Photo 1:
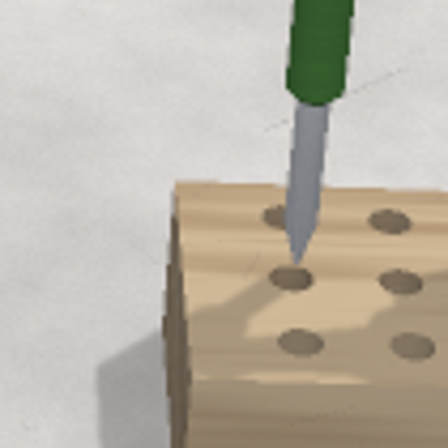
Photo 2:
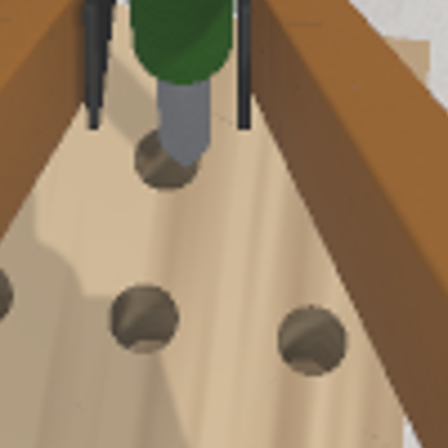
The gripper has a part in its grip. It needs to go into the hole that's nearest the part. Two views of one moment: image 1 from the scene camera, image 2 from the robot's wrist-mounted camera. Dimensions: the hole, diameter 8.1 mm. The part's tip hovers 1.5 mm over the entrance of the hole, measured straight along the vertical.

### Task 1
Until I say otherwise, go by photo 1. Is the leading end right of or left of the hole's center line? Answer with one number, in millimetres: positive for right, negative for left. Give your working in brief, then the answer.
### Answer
Leading end at (296, 263), hole at (291, 278)
Gap along the axis ≈ 1.5 mm
Pushed straight in, it lands at (295, 270)
Its miss has a component of 2.7 px right
Scale that way ≈ 5.63 px/mm
Offset = 2.7 / 5.63 = 0.5 mm
So: 0.5
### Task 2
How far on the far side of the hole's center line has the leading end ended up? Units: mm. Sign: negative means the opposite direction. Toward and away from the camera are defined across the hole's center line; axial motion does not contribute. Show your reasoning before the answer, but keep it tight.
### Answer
Photo 1: leading end at (296, 263), hole at (291, 278)
Photo 2: leading end at (186, 163), hole at (167, 158)
Let g be the gap along the axis, d the offset away from photo 1's camera, and s the offset to the right in photo 1
s ≈ 0.5 mm
In photo 1 it looks 2.7 mm out along the axis: 0.83 g + 0.56 d = 2.7
In photo 2 it looks 2.3 mm across the axis (right is positive): 0.95 d - 0.32 s = 2.3
Solving: g = 1.5 mm, d = 2.6 mm
So: 2.6
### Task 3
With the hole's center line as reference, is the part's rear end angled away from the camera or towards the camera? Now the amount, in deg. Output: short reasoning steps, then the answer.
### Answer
If it were straight, the part would be seen about 56° from end-on
It's seen about 56° from end-on
Its rear end leans 56 - 56 = 0°
So: 0°
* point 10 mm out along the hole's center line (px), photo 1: (296, 231)
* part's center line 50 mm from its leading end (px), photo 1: (321, 21)
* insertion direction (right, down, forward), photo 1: [-0.06, 0.88, 0.47]
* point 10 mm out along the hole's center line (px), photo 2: (165, 128)
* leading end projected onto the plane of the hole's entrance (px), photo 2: (186, 167)
